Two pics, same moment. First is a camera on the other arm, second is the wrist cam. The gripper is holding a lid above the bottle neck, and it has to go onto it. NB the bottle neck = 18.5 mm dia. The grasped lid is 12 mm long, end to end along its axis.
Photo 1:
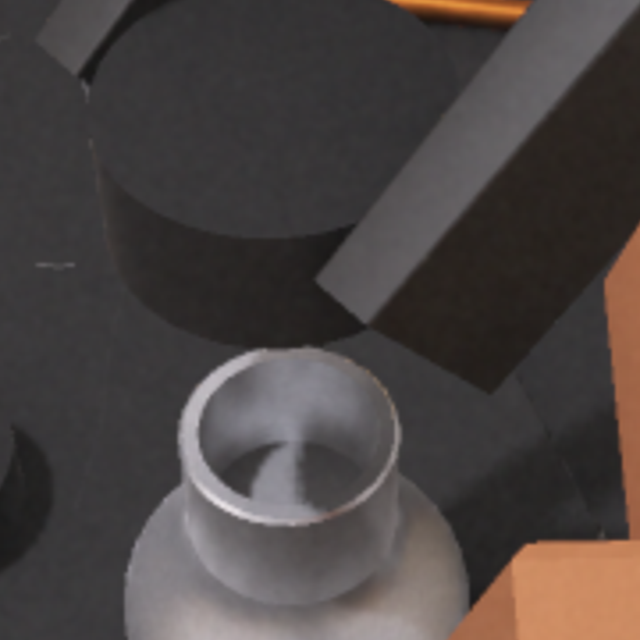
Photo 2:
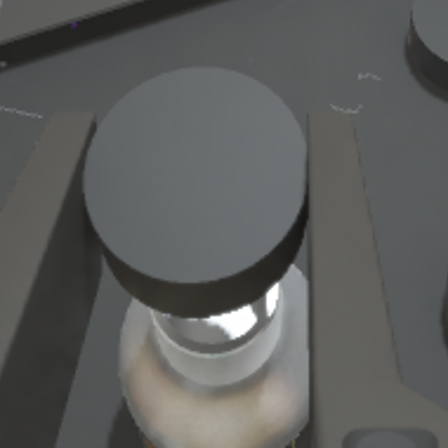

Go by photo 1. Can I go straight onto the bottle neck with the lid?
Yes. It's lined up and straight, so guide it straight on.
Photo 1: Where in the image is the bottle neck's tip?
[288, 429]
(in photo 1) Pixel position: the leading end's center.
[278, 215]
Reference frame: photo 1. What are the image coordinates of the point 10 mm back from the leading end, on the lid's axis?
[274, 116]
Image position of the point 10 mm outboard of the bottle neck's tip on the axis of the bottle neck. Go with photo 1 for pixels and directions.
[284, 355]
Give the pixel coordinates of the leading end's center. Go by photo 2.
[203, 209]
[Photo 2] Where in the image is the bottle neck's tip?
[214, 285]
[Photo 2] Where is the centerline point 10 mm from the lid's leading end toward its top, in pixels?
[197, 173]
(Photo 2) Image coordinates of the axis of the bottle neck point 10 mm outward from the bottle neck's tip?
[209, 258]
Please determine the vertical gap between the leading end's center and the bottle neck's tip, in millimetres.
26
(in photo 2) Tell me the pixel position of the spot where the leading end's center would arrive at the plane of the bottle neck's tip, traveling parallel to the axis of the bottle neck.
[215, 286]
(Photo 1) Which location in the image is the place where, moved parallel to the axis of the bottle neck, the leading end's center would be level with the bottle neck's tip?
[288, 427]
